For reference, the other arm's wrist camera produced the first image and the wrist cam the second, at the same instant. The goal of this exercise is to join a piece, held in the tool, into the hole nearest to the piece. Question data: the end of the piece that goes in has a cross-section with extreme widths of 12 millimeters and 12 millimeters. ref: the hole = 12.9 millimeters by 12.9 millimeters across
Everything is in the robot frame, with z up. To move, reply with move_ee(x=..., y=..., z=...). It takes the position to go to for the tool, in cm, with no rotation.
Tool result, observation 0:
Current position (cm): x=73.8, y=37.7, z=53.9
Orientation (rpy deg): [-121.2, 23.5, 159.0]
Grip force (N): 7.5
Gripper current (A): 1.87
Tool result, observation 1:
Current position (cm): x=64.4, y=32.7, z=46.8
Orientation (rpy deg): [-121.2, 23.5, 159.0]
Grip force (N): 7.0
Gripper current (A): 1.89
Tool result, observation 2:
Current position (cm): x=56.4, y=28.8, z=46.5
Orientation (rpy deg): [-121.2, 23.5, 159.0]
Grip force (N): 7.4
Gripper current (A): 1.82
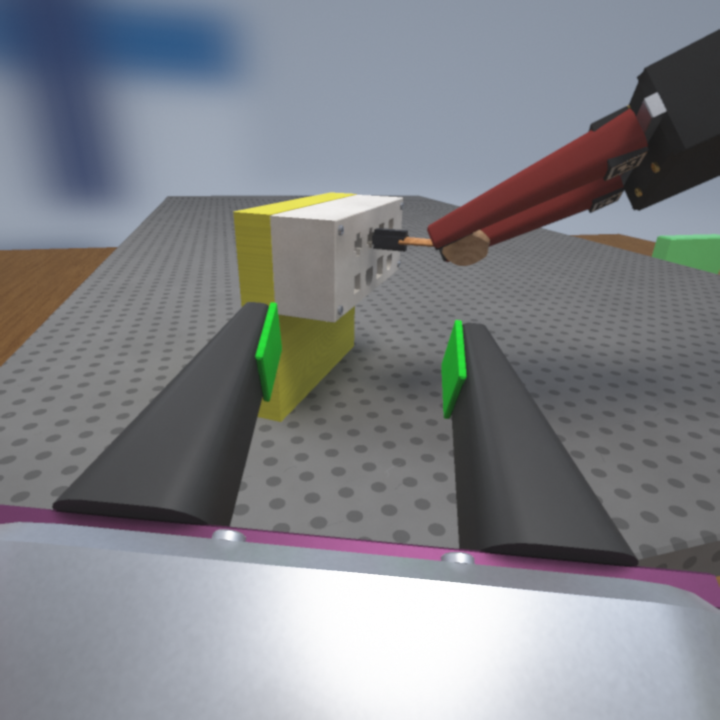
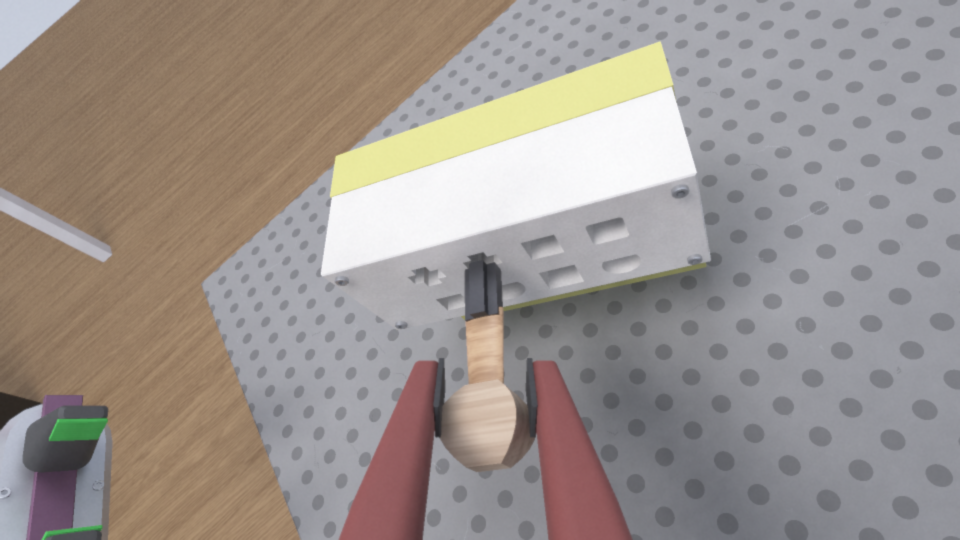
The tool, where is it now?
x=56.4, y=28.8, z=46.5

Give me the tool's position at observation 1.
x=64.4, y=32.7, z=46.8

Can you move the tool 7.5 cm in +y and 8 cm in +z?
move_ee(x=56.4, y=36.3, z=54.5)
